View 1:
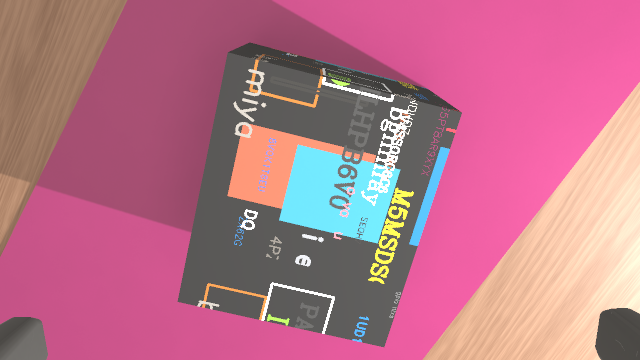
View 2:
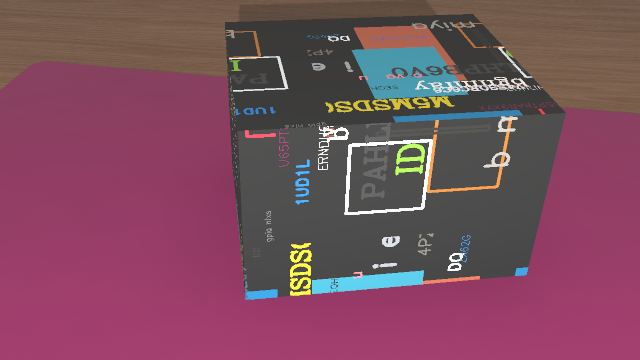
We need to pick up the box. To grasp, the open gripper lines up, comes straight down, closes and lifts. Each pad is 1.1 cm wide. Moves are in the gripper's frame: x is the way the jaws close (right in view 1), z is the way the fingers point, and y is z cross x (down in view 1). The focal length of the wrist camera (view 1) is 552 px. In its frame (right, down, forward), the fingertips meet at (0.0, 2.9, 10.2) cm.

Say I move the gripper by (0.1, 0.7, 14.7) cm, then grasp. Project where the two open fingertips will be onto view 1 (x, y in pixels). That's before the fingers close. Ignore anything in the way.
(206, 165) and (436, 161)

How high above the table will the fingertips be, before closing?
3.6 cm

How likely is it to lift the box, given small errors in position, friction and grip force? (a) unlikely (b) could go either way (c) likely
c

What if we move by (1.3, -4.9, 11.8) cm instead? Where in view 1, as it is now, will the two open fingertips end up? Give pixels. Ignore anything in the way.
(213, 35) and (494, 31)
